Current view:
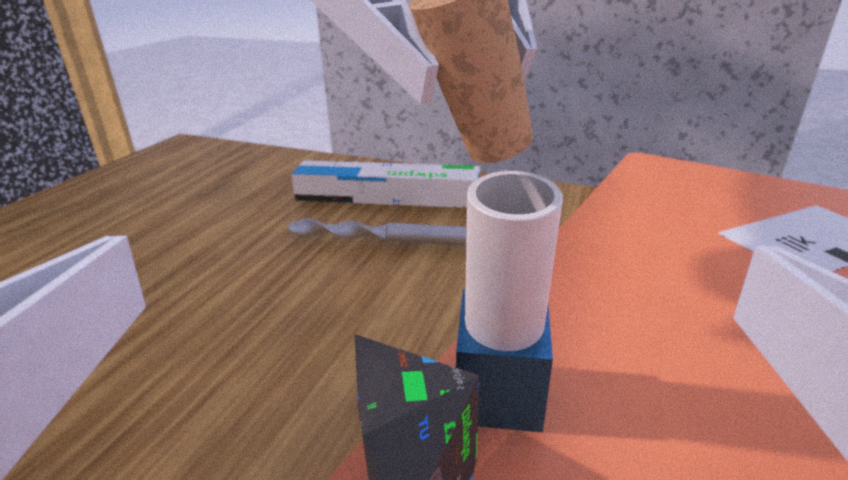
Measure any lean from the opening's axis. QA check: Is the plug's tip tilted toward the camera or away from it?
The tip is tilted 4° away from the camera.
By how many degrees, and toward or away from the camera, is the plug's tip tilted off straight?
4 degrees, away from the camera.
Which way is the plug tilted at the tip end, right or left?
Right
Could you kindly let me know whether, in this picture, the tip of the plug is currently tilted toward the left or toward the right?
The tip is tilted toward the right.
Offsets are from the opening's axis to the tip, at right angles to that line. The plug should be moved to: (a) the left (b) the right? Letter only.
b
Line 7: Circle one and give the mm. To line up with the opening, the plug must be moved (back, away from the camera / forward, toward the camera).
Forward, toward the camera, 4.5 mm
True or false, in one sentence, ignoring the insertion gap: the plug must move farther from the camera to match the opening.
False, it must not move farther from the camera.
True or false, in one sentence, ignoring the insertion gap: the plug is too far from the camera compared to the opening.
True, it is too far from the camera.
